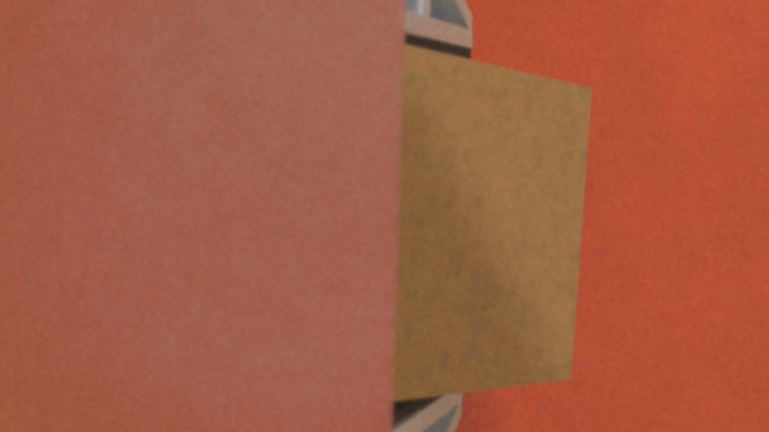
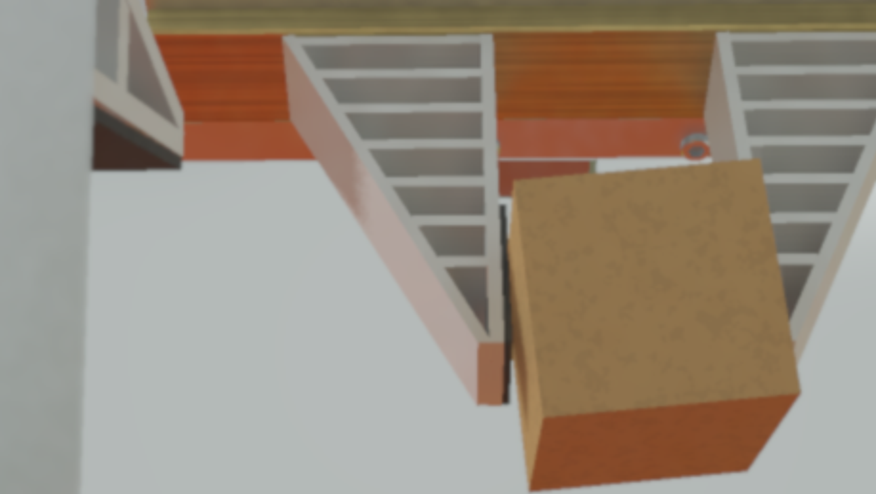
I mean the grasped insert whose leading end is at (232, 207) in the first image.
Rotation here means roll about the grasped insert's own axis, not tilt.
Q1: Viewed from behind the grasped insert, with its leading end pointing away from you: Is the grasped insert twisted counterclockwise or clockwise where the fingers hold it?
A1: clockwise

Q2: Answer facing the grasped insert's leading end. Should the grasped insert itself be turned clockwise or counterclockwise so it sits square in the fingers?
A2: clockwise

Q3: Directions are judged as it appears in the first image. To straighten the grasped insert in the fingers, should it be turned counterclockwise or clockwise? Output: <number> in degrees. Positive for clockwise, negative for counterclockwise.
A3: -5

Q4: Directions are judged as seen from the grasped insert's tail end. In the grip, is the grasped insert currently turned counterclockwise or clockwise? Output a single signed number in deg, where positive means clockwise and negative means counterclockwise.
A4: 5
